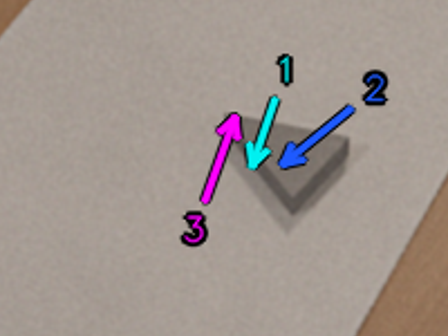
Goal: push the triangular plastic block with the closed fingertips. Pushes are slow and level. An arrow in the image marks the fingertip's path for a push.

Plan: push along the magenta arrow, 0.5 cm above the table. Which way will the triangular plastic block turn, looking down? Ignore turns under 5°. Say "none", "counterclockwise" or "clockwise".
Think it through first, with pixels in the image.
The push goes from (205, 200) to (235, 117).
In the image, it goes mostly up.
The center of mass is at (288, 157).
The push's line passes left of the center of mass.
Pushing up, left of the center of mass, turns it clockwise.
Answer: clockwise
